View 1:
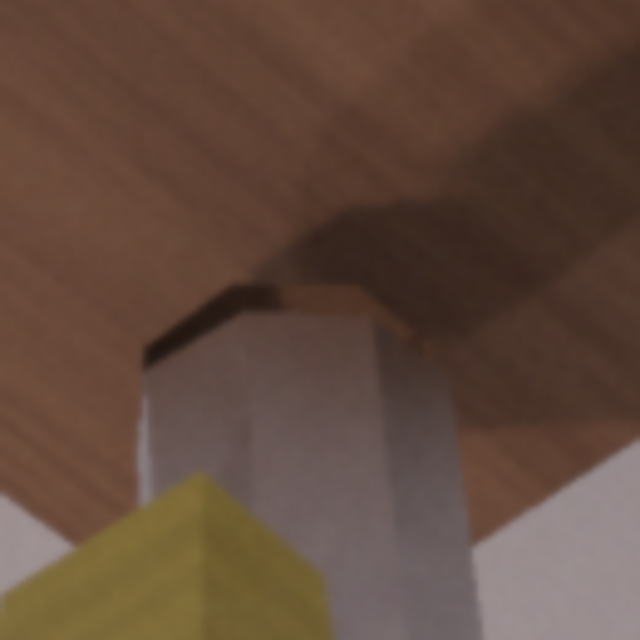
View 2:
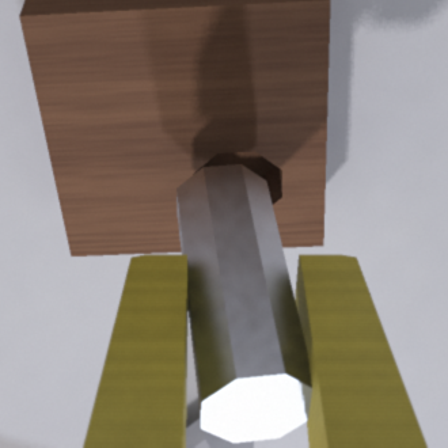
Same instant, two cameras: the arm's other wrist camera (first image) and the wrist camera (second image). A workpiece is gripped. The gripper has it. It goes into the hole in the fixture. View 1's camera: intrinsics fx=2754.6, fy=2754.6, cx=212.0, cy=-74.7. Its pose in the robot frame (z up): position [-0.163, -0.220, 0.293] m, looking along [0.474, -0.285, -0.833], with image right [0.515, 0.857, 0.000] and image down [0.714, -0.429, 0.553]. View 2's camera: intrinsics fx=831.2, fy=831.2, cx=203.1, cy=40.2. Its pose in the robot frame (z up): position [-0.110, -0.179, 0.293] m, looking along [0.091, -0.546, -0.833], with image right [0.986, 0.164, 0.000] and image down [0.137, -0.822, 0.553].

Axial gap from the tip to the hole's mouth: 4.5 mm
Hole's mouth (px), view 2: [238, 185]
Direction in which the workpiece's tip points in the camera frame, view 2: [-0.11, -0.59, 0.80]
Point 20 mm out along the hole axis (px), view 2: [244, 302]
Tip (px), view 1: [292, 414]
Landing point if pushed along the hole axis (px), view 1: [289, 339]
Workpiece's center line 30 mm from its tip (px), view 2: [258, 408]
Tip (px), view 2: [221, 197]
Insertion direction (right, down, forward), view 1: [0.00, -0.55, 0.83]
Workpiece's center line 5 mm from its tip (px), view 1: [299, 515]
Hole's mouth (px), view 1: [288, 396]
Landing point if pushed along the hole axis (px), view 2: [220, 174]
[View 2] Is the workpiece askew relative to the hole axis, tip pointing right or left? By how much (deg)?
Left, 6°
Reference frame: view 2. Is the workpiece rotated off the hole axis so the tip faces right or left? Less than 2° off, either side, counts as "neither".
Left
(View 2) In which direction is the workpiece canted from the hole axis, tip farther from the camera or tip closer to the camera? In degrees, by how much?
Closer, 3°
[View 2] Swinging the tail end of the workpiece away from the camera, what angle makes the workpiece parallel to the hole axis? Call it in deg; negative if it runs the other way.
-3
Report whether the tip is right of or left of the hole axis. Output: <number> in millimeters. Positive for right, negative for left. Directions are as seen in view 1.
0.1
